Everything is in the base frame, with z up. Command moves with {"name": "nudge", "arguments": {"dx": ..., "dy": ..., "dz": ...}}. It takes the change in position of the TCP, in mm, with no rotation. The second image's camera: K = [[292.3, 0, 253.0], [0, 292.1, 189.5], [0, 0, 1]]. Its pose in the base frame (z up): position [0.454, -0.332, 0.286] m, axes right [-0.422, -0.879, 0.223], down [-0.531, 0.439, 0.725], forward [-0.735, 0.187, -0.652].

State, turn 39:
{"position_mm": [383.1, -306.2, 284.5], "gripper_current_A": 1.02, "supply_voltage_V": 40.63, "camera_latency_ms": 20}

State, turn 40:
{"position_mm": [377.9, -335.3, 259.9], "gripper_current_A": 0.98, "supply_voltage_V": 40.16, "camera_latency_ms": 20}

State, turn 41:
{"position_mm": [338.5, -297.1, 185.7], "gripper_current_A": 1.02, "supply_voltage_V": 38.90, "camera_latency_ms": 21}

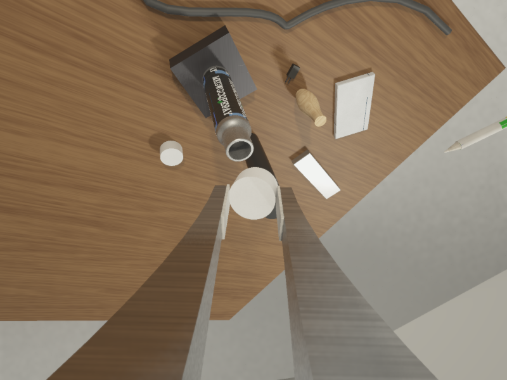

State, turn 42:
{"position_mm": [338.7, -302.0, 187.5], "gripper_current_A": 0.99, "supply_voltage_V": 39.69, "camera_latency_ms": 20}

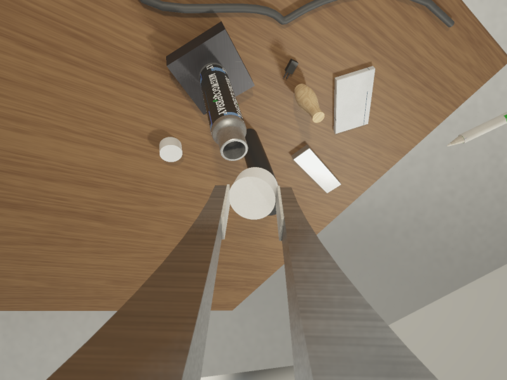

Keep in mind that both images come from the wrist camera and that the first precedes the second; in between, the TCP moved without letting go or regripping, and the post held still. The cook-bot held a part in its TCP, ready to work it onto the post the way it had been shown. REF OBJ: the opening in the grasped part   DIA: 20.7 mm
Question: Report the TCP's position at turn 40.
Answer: [377.9, -335.3, 259.9]
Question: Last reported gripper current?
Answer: 0.99 A
